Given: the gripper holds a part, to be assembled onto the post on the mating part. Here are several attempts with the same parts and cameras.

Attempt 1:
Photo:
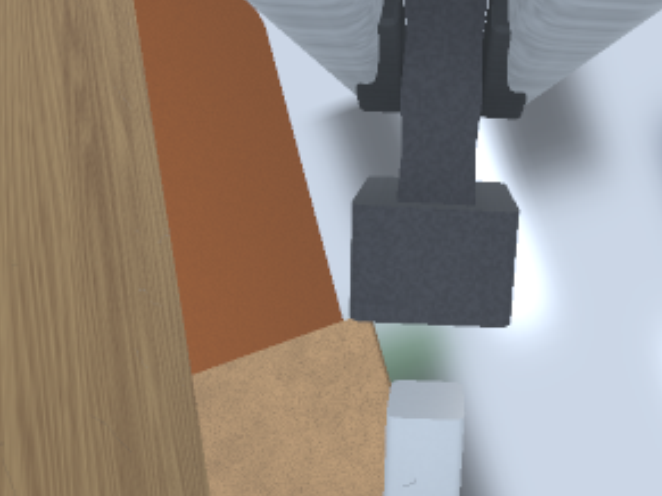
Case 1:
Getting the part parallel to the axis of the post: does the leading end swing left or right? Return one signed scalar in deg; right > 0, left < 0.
0
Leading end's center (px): [431, 297]
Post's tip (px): [426, 398]
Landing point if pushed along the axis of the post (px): [426, 398]

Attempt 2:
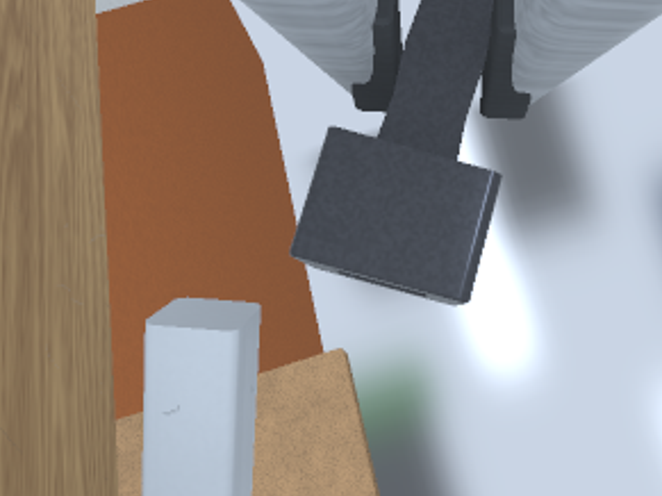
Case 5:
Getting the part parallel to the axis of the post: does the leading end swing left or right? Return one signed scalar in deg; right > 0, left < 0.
+14
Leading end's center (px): [381, 283]
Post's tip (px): [206, 313]
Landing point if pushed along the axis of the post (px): [378, 324]

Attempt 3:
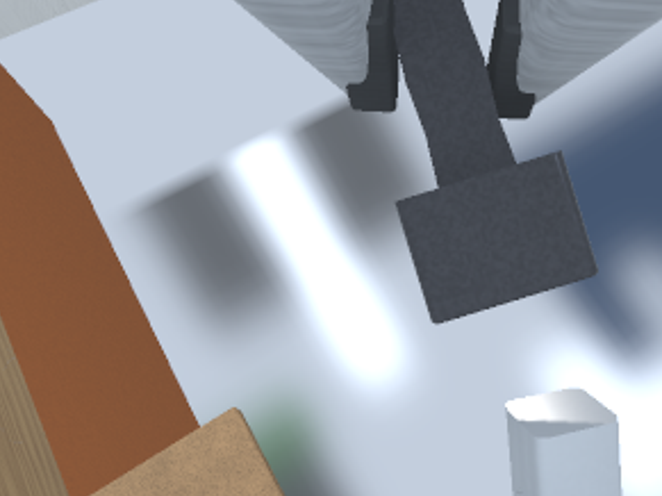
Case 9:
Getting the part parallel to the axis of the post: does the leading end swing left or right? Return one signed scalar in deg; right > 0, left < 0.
-13
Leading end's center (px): [509, 289]
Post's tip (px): [559, 411]
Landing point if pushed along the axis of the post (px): [517, 388]

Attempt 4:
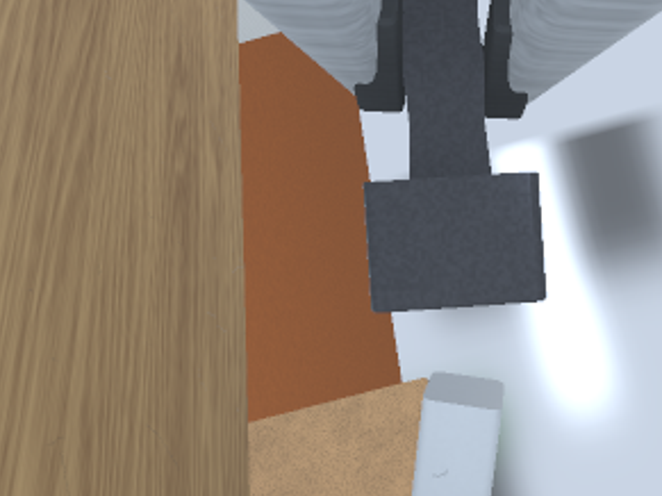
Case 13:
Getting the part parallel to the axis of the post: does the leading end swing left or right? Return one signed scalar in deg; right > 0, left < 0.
-11
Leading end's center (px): [457, 297]
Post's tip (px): [465, 389]
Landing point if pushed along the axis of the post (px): [444, 406]

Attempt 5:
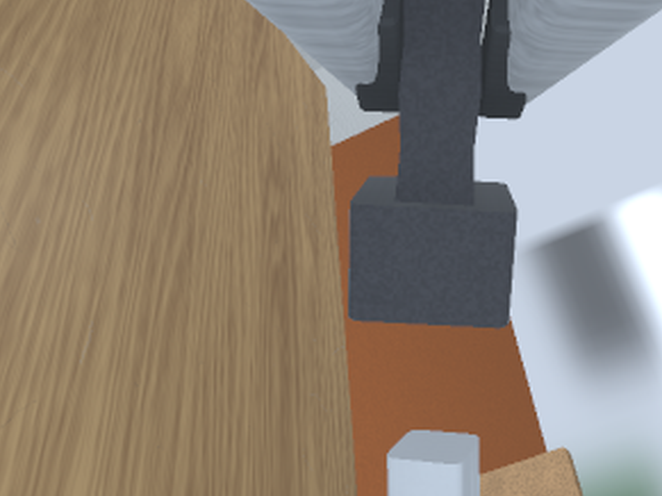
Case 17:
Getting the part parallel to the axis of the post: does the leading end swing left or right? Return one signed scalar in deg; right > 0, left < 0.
+4
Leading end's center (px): [430, 297]
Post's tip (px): [434, 445]
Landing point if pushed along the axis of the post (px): [433, 446]

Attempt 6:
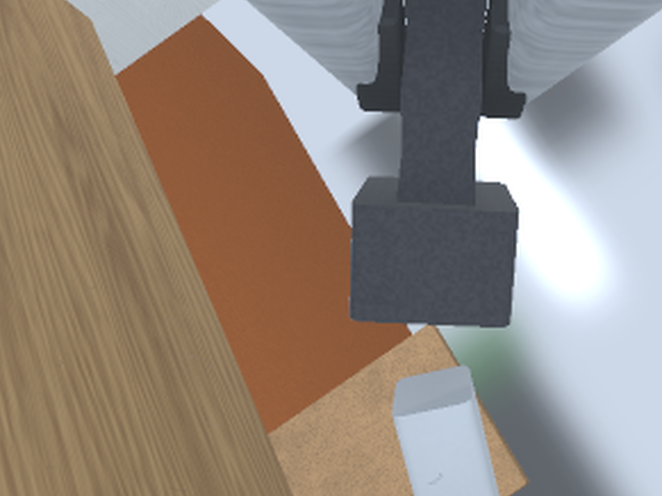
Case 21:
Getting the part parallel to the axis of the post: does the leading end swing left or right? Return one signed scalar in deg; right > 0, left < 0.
+16
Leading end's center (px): [431, 297]
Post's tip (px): [432, 389]
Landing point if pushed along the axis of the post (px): [450, 373]

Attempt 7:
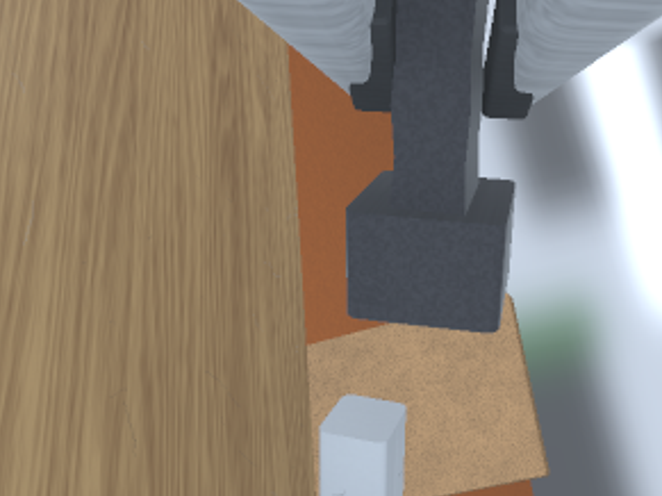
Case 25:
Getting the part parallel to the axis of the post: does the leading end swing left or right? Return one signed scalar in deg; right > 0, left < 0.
-1
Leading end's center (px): [434, 293]
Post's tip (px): [364, 417]
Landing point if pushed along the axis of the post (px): [428, 421]

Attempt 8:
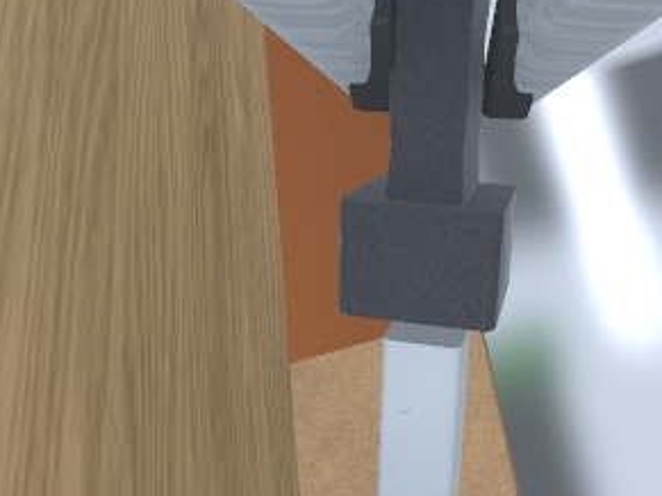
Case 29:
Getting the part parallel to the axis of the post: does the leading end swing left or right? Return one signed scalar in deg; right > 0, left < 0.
0
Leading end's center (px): [430, 297]
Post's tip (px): [428, 328]
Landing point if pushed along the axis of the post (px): [428, 329]
